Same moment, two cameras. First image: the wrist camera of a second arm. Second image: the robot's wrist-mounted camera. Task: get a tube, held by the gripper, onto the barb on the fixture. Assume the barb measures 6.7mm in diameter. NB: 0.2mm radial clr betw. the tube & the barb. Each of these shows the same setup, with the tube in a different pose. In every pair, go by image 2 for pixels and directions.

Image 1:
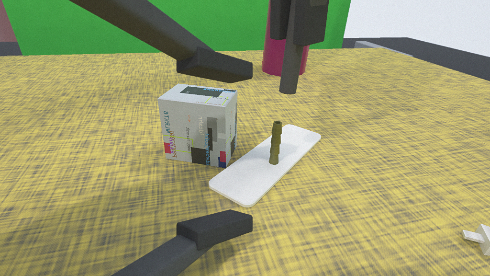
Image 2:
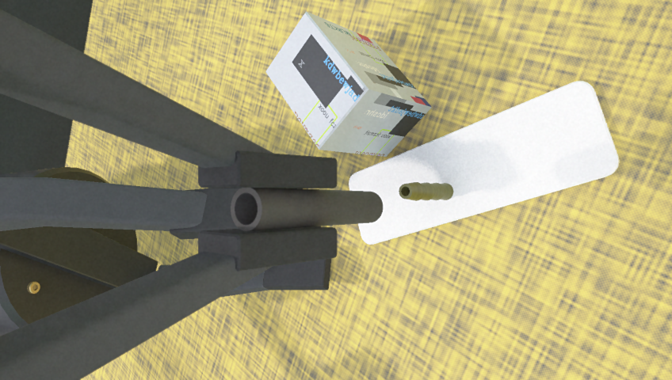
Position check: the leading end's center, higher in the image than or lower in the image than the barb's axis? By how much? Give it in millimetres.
lower, 4.9 mm

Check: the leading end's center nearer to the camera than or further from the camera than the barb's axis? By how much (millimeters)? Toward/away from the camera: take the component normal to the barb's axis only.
nearer, 0.3 mm
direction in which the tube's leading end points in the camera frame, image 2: [0.59, 0.01, 0.81]

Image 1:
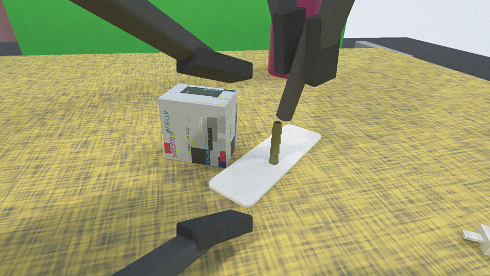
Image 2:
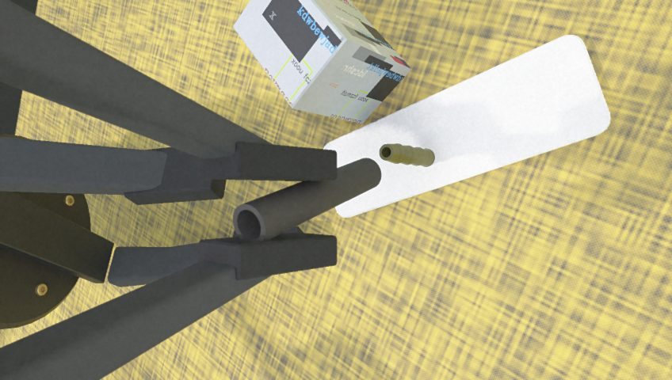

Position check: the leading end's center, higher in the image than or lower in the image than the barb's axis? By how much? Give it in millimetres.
lower, 7.0 mm

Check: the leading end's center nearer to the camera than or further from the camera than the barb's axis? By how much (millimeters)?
further, 1.3 mm
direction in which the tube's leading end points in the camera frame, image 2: [0.57, -0.25, 0.78]

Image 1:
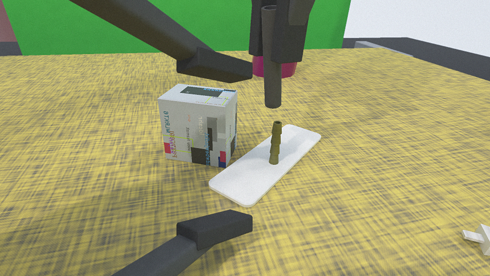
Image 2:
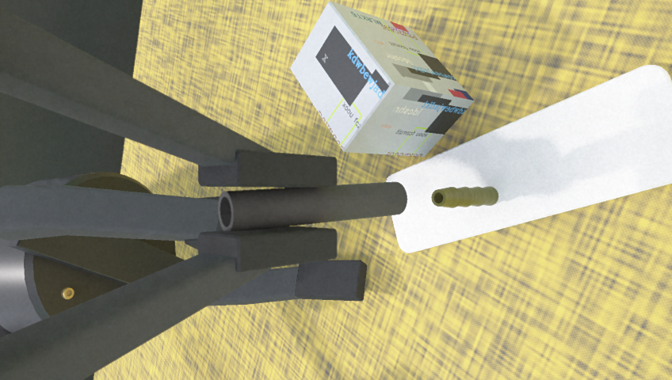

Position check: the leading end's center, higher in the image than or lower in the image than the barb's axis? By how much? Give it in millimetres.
higher, 0.3 mm

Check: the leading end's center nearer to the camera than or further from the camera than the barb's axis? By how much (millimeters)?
further, 5.1 mm
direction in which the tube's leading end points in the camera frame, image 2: [0.84, -0.06, 0.54]

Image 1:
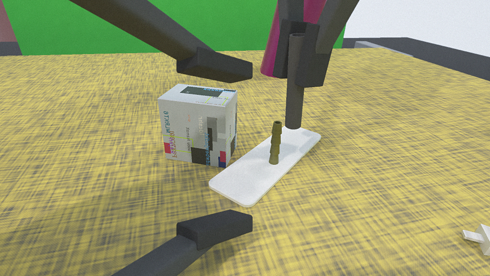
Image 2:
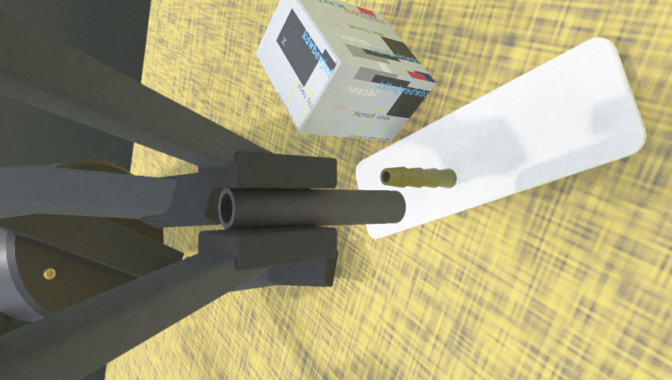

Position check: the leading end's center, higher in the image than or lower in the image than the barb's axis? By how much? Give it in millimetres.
lower, 8.9 mm

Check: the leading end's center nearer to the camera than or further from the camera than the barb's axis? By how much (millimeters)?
nearer, 4.3 mm
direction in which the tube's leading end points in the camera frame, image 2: [0.83, 0.01, 0.56]

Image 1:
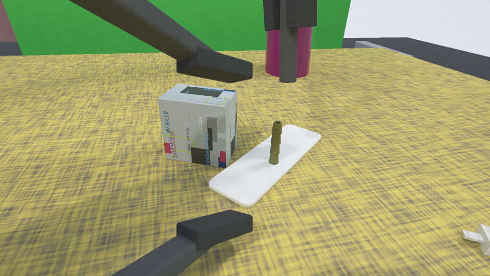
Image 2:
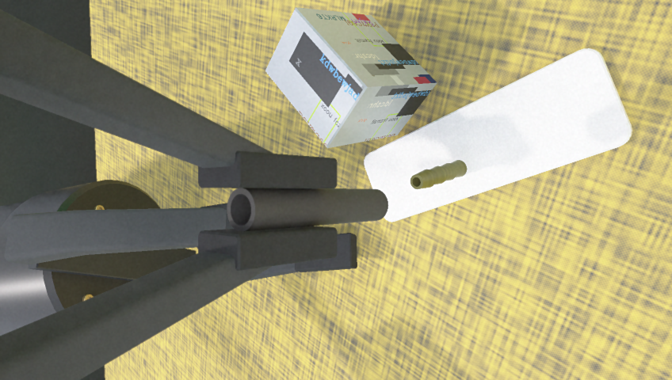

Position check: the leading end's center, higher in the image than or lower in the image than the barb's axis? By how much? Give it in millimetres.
lower, 2.8 mm

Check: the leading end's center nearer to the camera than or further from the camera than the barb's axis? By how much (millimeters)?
nearer, 1.6 mm
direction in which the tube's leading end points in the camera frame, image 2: [0.65, 0.00, 0.76]
